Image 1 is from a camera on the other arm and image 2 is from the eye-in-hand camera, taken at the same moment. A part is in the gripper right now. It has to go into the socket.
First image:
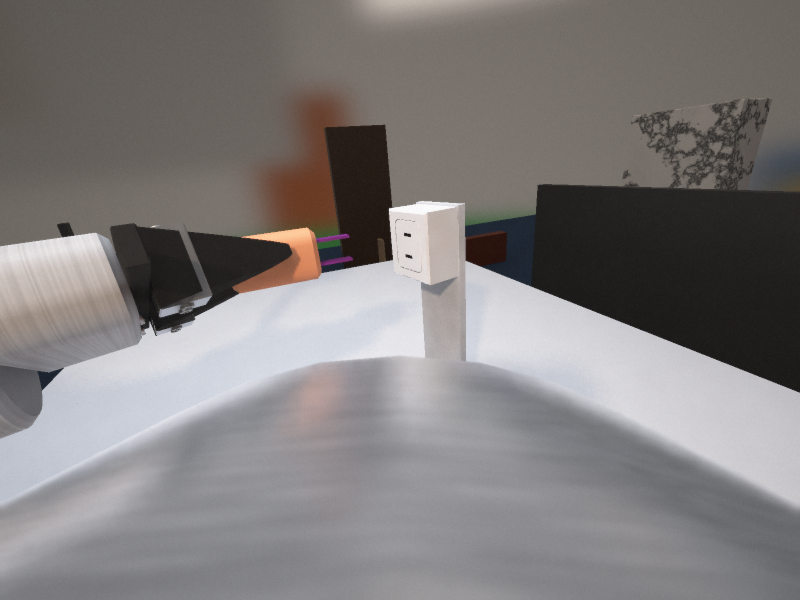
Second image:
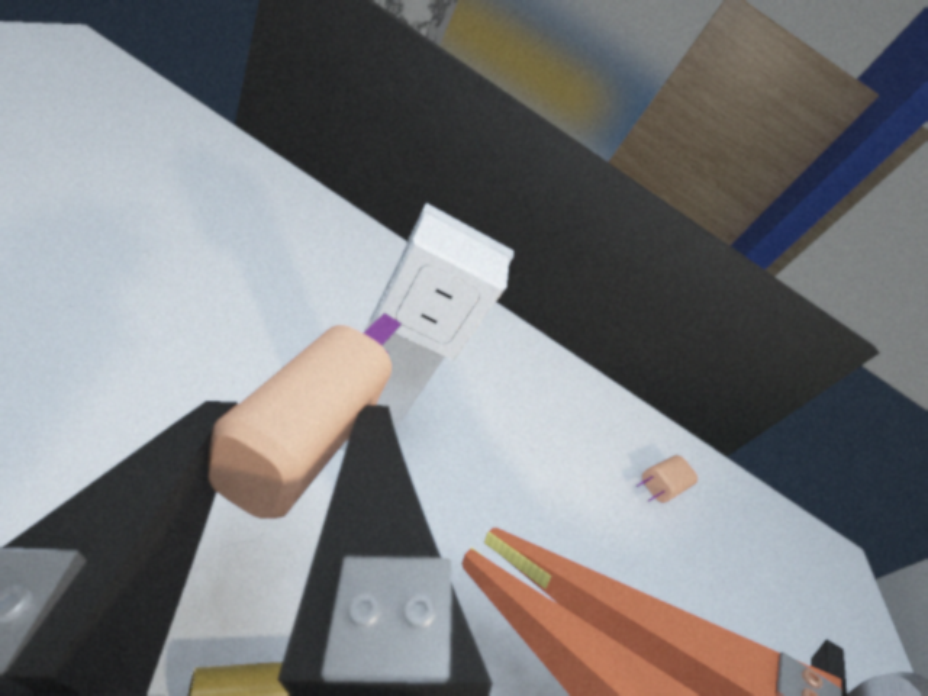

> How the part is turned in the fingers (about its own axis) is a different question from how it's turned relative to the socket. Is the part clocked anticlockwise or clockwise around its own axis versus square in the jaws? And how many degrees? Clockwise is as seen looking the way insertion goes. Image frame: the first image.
clockwise, 24°
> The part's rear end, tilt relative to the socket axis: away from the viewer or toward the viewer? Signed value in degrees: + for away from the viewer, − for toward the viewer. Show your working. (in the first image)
If it were straight, the part would be seen about 64° from end-on
It's seen about 78° from end-on
Its rear end leans 78 - 64 = 14° away from the viewer, so its tip points toward the viewer
Answer: 14
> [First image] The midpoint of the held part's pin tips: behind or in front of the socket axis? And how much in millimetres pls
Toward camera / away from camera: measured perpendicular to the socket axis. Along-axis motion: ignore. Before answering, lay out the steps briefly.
The first image: tip at [349, 247], socket at [408, 245]
The second image: tip at [386, 333], socket at [436, 306]
Let g be the gap along the axis, d the offset away from the first image's camera, and s the offset downward in the first image
s ≈ -6.7 mm
In the first image it looks 31.9 mm out along the axis: 0.82 g + 0.57 d + 0.01 s = 31.9
In the second image it looks -12.3 mm across the axis (right is positive): -1.0 d + 0.05 s = -12.3
Solving: g = 30.7 mm, d = 12.0 mm
Answer: behind, 12.0 mm
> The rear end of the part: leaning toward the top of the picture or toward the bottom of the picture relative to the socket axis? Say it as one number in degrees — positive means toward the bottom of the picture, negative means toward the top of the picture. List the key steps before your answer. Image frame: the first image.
Tip at [349, 247]
30 mm back along its center line: [295, 256]
If it were straight, that would be at [298, 258]
The difference has a component of 3.1 px toward the top of the picture
At about 1.94 px/mm, that's 3.1 / 1.94 = 1.6 mm
Its rear end leans asin(1.6 / 30) = 3° that way, so its tip points toward the bottom of the picture
Answer: -3
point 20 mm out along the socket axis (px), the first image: [379, 252]
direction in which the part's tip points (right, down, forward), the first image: [0.93, -0.21, 0.31]
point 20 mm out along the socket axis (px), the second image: [426, 339]
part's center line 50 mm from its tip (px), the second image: [284, 438]
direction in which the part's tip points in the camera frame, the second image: [0.33, -0.50, 0.80]
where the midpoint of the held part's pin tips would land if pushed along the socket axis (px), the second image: [407, 283]
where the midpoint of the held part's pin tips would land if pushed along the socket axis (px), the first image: [394, 237]
